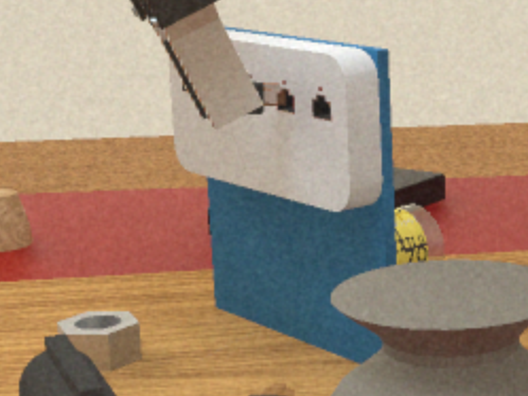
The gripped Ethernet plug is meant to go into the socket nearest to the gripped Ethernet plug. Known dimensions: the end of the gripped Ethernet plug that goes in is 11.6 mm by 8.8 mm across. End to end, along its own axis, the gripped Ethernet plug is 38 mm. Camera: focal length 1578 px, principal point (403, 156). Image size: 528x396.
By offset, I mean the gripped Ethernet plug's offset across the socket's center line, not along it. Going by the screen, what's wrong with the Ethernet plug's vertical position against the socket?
It's high
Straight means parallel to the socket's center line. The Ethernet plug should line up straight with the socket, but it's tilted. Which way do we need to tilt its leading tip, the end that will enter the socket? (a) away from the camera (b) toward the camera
b
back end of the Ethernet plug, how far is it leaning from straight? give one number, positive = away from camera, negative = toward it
-15°
